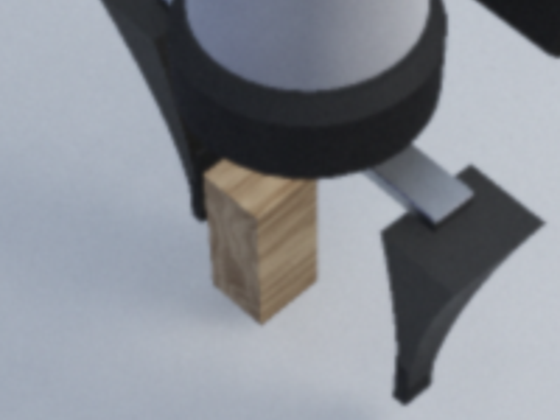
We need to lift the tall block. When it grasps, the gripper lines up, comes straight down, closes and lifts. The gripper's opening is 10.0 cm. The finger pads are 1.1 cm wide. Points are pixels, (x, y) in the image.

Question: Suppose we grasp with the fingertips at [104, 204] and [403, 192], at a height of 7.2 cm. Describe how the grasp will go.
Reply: The fingers miss it, and close on air.
